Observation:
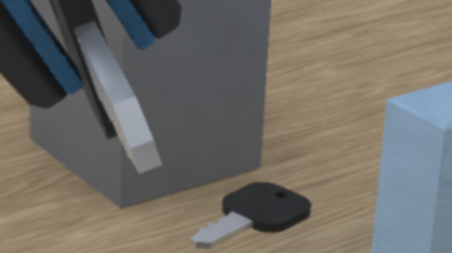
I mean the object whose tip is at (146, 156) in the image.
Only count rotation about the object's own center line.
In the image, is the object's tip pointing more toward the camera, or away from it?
toward
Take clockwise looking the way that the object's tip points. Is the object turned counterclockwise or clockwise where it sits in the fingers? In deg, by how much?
13° counterclockwise
